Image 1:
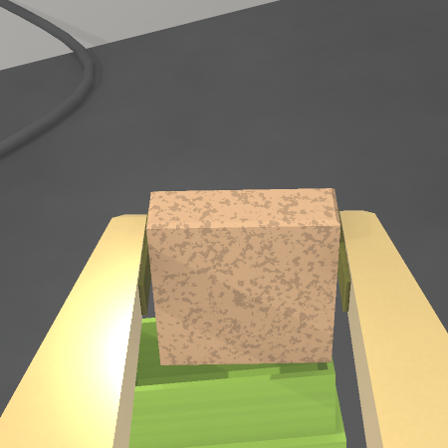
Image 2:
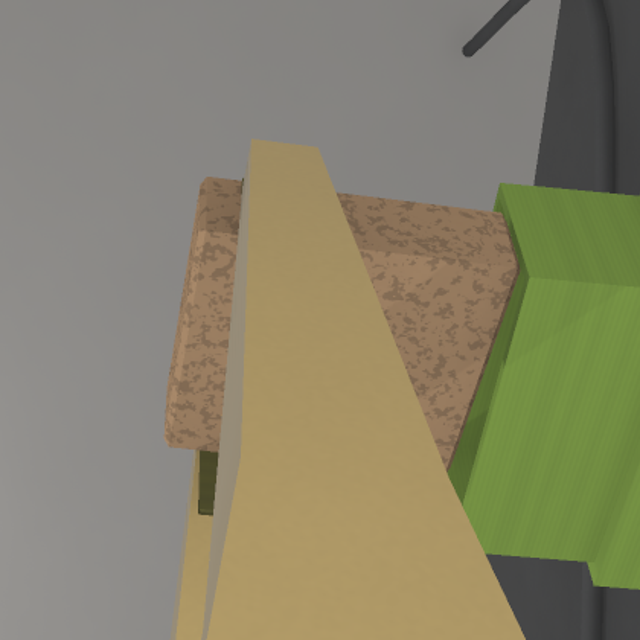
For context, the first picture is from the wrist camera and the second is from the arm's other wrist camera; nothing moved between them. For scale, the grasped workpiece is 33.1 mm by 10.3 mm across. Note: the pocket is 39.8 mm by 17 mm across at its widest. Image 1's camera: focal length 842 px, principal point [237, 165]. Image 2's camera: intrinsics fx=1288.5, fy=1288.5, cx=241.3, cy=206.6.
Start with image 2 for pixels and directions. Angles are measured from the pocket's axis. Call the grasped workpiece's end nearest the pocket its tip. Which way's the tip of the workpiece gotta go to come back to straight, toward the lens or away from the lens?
Toward
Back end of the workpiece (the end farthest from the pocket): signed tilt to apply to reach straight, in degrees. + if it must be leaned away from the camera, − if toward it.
2.5°
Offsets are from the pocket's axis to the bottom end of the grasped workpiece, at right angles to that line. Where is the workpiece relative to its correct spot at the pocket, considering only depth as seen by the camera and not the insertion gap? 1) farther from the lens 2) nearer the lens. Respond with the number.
2
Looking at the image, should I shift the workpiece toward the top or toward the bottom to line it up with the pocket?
Shift it toward the bottom of the image.
